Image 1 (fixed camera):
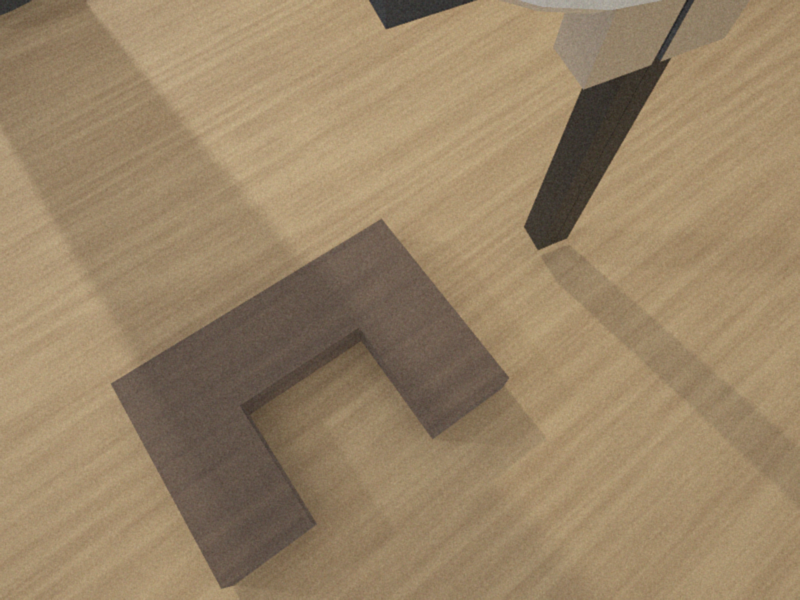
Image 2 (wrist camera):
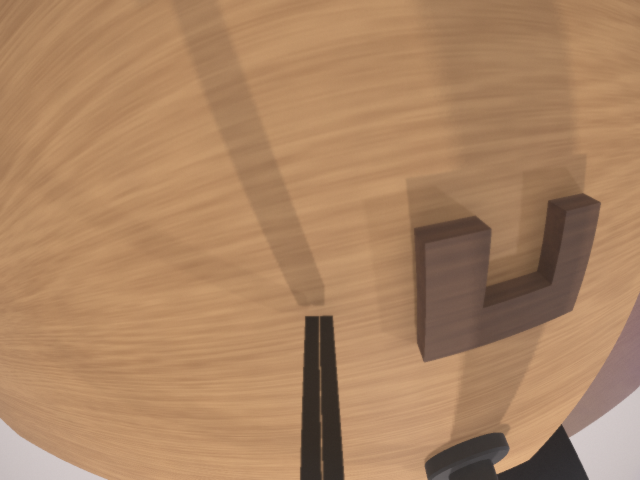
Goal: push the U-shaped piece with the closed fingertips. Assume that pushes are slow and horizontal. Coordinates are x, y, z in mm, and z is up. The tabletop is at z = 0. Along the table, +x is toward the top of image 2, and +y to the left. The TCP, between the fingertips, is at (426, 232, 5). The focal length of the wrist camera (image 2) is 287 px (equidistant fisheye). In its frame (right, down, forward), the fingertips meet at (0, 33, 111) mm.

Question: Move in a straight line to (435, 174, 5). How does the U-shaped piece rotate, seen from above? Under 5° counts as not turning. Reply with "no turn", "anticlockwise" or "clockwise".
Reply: no turn

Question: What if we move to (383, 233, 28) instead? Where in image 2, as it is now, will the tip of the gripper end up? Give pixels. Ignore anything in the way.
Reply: (317, 422)

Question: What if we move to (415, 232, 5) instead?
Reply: (319, 341)

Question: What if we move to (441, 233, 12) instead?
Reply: (314, 302)

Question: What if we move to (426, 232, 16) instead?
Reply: (319, 340)

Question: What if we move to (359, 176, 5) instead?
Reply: (415, 399)

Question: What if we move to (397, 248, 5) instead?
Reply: (284, 366)
